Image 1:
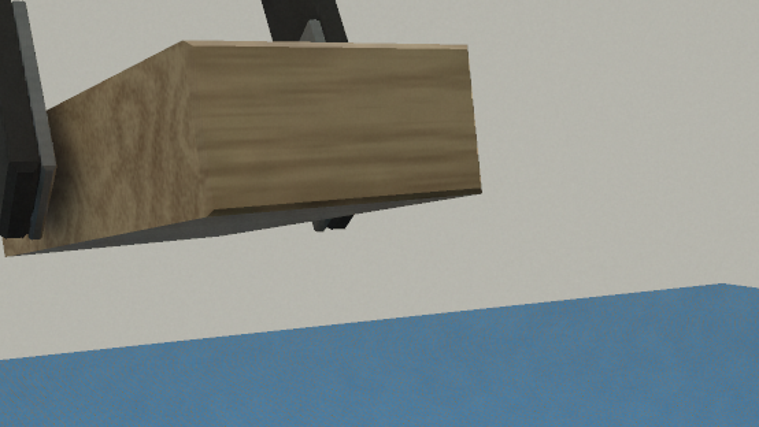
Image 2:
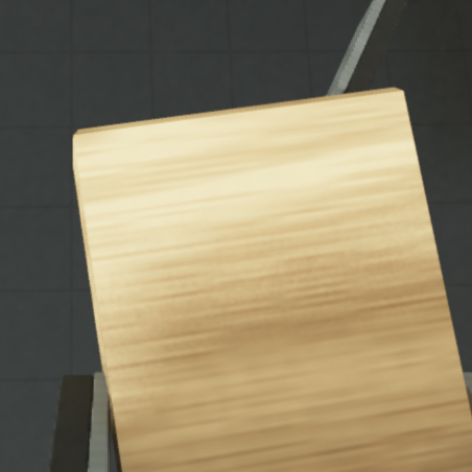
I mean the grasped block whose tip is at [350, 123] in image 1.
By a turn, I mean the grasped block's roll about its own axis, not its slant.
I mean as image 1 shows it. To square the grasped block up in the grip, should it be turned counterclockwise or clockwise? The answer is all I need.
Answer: clockwise
